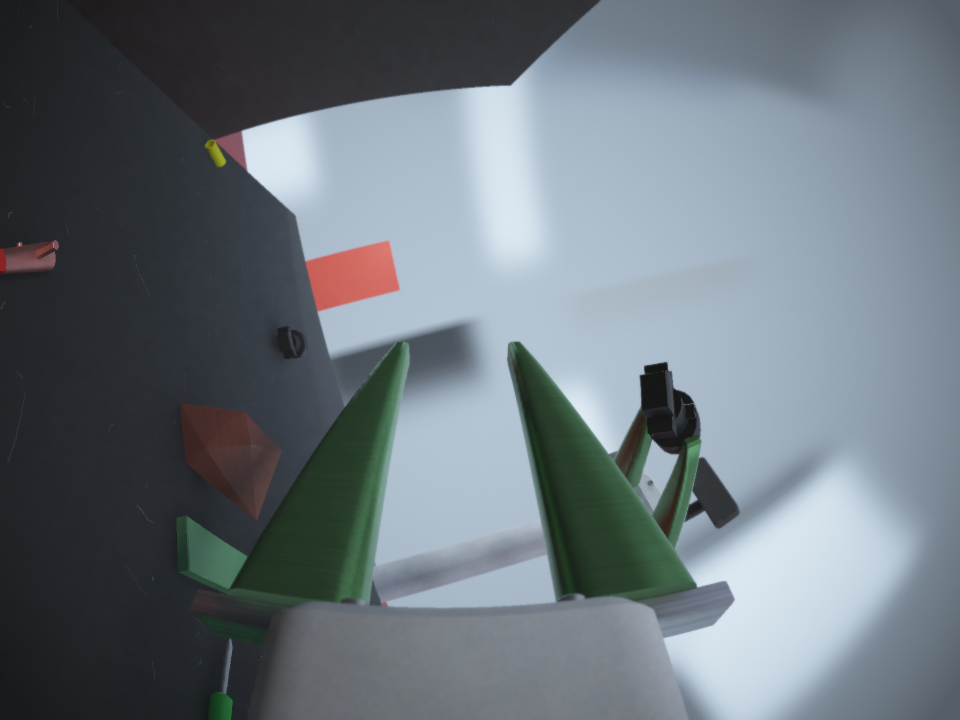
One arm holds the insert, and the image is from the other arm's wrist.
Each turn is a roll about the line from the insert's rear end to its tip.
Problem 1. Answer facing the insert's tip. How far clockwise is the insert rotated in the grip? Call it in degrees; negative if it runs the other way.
31
